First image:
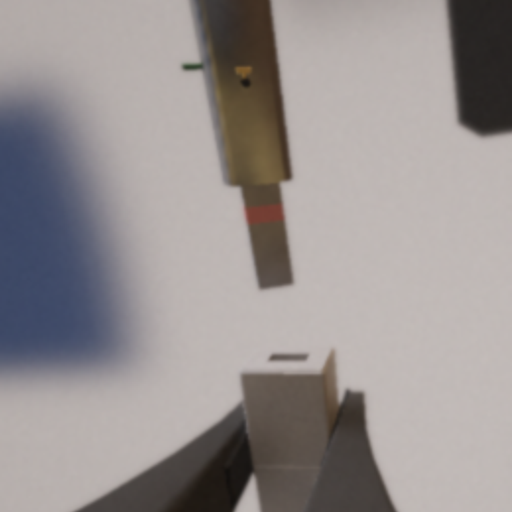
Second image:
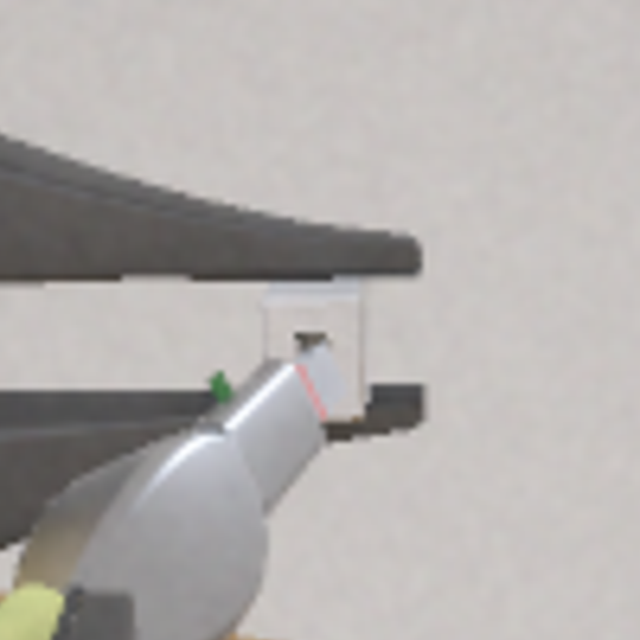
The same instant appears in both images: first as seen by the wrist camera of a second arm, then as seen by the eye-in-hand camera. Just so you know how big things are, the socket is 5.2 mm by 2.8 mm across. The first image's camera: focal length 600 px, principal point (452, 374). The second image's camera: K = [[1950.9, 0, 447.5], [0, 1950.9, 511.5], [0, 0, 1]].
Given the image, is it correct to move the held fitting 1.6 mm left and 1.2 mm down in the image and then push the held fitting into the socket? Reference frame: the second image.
Not yet. Swing the held fitting's rear end 9 degrees right, pivoting on its leading end. Roll it 24 degrees clockwise, as seen from its rear end. Then make that move, and push it straight in.
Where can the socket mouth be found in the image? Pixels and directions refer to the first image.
(288, 357)
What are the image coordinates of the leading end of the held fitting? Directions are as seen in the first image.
(275, 284)
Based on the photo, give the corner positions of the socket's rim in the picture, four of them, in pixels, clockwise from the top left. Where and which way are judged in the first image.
(272, 353), (310, 353), (305, 361), (266, 361)
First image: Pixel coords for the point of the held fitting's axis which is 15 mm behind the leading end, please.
(256, 166)
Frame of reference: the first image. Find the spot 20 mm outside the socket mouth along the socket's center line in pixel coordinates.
(271, 204)
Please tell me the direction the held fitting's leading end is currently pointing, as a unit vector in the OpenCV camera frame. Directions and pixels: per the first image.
[-0.02, 0.83, 0.55]
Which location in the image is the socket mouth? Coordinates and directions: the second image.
(313, 361)
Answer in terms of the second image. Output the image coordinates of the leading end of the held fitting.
(325, 371)
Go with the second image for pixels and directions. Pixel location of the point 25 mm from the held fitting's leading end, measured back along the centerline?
(254, 447)
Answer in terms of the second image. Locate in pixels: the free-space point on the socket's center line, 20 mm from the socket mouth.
(299, 413)
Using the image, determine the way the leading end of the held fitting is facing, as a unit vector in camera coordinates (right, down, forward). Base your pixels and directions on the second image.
[0.14, -0.28, 0.95]
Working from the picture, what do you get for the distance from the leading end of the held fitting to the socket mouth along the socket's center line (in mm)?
9.6 mm
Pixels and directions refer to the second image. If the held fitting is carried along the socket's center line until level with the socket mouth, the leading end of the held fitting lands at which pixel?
(330, 348)
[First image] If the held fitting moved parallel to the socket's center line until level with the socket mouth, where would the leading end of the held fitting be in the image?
(283, 352)
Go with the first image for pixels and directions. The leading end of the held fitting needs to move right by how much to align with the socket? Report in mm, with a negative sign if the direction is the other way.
0.6
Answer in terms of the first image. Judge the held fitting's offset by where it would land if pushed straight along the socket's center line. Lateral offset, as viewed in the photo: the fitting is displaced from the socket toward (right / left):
Left
